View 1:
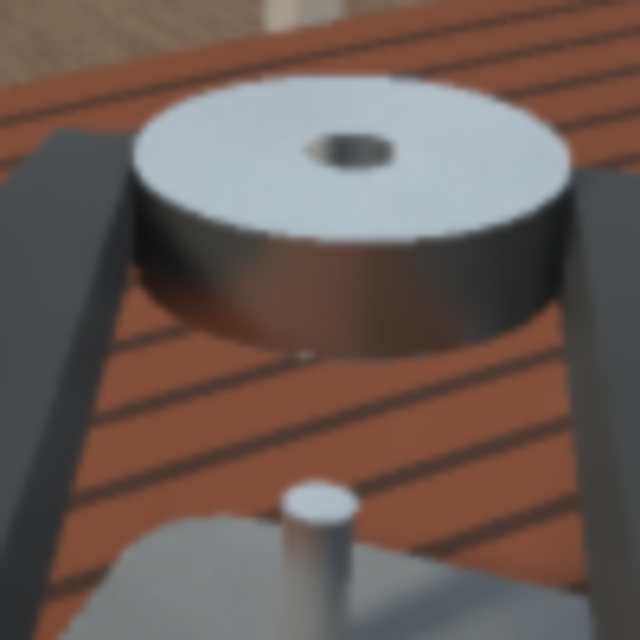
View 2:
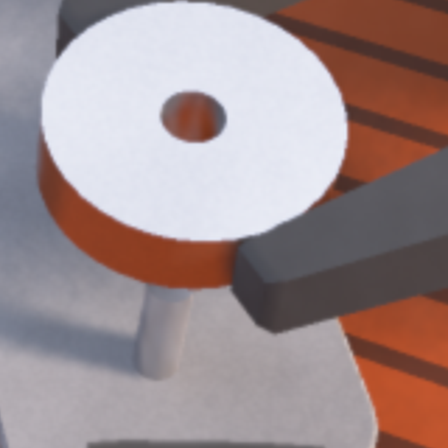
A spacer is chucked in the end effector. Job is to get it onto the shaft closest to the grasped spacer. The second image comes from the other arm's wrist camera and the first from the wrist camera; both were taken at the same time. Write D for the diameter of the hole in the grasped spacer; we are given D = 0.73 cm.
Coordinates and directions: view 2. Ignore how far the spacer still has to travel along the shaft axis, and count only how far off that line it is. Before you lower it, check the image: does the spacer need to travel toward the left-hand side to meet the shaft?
No
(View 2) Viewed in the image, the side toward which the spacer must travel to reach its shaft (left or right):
Right
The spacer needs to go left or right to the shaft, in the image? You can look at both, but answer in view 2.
Right
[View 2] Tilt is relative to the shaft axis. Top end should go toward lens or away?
away
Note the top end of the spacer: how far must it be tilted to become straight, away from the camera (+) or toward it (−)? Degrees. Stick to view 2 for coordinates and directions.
3°
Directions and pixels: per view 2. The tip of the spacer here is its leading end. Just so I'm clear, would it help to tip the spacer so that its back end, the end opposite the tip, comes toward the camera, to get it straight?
No
